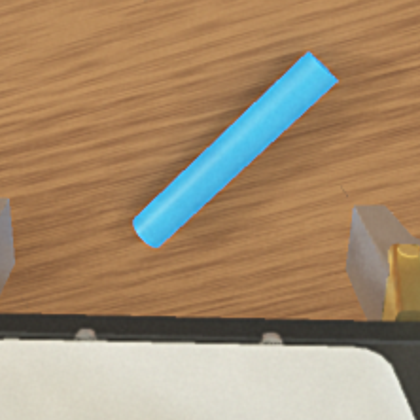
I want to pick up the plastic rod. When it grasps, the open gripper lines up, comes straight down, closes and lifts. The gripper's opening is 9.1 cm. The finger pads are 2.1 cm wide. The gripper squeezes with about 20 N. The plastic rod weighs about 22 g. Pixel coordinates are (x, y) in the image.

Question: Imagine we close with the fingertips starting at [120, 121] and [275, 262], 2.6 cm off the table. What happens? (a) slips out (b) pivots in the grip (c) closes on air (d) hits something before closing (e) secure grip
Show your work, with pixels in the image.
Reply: Way in: clear.
Between the pads: nothing. They close 0.9 cm short of it.
Answer: c
